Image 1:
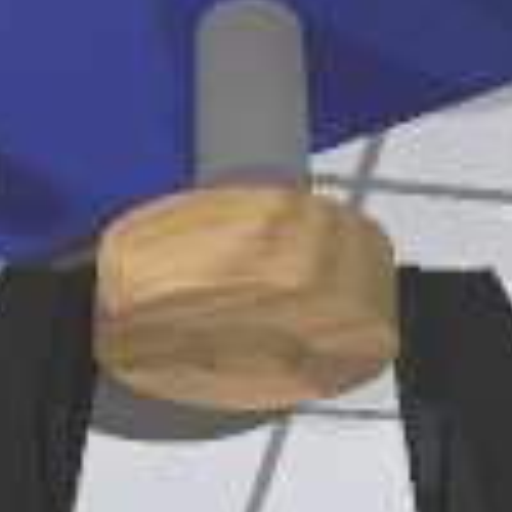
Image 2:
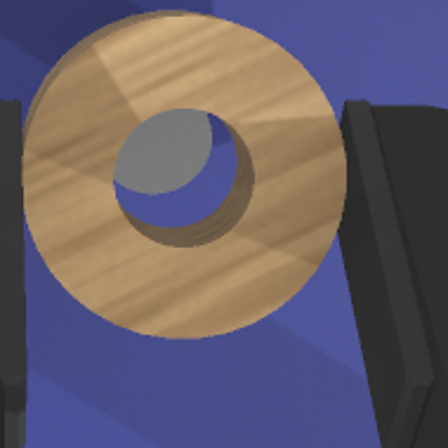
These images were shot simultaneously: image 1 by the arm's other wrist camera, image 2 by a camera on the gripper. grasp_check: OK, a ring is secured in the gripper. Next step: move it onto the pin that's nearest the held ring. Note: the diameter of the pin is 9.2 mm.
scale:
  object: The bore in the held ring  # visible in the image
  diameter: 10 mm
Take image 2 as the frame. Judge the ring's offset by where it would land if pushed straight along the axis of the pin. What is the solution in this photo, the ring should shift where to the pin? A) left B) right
A

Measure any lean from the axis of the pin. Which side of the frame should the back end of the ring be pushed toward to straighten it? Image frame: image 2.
Left

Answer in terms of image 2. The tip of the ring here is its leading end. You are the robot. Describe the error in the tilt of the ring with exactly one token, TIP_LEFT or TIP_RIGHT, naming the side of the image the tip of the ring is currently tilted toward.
TIP_LEFT

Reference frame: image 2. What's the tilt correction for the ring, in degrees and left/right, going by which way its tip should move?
4° right

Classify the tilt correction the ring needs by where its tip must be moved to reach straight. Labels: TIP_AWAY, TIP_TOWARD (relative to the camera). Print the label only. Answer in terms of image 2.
TIP_TOWARD

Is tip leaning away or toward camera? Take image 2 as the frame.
away

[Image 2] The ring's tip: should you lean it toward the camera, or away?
toward
